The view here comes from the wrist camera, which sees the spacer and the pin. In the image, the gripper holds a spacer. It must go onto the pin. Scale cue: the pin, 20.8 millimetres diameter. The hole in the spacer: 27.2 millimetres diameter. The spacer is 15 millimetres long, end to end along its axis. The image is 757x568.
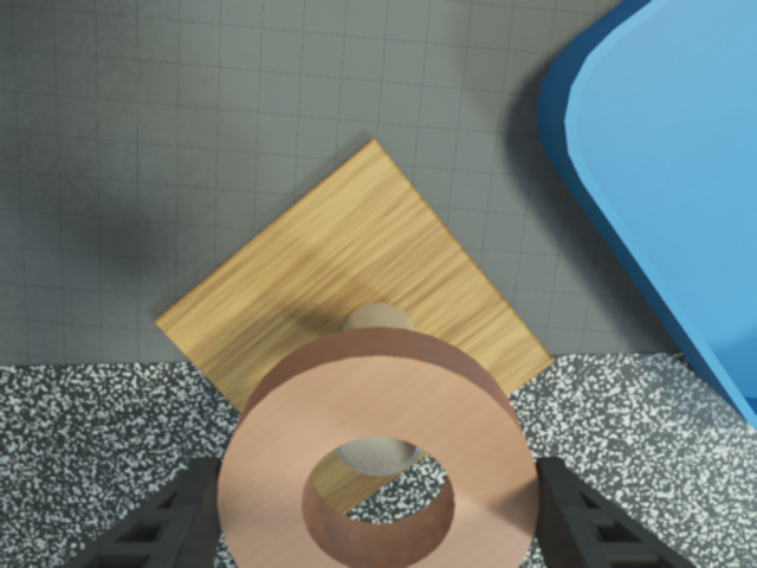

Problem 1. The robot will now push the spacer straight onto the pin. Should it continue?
Yes. It's lined up and straight, so slide it straight on.
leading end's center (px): (378, 462)
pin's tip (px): (378, 436)
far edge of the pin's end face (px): (378, 472)
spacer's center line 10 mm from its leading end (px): (378, 490)
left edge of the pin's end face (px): (338, 436)
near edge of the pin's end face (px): (378, 399)
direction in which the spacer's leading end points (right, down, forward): [0.00, -0.28, 0.96]
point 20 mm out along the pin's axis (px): (378, 488)
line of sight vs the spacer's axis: 29.4°
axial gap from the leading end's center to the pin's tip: 10.1 mm
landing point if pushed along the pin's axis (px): (378, 438)
